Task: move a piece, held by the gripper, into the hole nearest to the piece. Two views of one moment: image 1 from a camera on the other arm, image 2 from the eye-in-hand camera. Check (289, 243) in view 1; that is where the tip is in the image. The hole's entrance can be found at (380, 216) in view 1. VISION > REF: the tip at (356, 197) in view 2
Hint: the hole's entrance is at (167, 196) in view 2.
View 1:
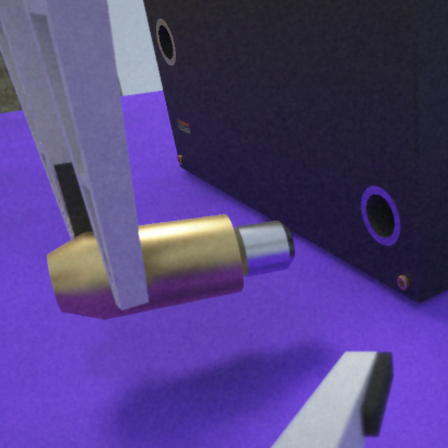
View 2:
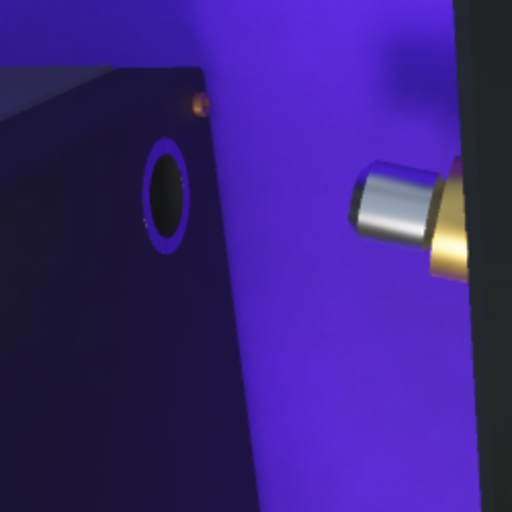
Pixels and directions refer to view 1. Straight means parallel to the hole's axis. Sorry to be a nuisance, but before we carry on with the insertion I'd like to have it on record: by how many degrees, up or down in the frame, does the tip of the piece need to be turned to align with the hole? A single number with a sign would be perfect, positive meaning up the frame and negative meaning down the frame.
+9°
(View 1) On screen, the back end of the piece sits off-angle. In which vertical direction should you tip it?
Down
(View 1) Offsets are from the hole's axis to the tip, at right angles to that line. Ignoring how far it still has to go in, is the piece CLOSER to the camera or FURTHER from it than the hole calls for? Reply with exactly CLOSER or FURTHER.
FURTHER
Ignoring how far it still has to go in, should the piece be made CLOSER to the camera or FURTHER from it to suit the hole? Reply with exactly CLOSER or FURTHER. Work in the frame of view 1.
CLOSER
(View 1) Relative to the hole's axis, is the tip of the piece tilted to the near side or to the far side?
Near side
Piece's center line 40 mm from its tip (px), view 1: (109, 274)
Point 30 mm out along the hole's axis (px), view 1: (289, 246)
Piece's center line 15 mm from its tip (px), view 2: (450, 216)
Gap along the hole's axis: 29.4 mm
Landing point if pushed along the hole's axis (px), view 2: (167, 201)
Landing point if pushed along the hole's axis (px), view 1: (378, 214)
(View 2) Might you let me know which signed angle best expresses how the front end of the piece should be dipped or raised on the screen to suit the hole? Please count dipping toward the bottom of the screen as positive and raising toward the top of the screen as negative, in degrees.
+13°
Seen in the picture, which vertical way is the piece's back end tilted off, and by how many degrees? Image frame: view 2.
Down, 13°
